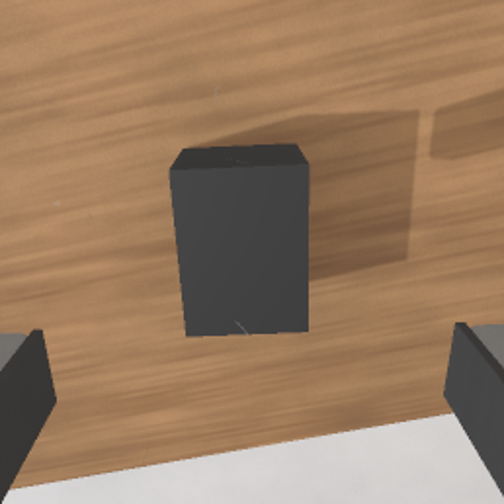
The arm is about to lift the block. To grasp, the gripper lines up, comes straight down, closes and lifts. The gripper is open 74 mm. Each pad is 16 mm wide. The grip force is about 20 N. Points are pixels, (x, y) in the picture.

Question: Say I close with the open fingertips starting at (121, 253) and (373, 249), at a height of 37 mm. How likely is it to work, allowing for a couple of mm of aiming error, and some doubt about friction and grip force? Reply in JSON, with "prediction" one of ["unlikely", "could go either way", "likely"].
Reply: {"prediction": "unlikely"}
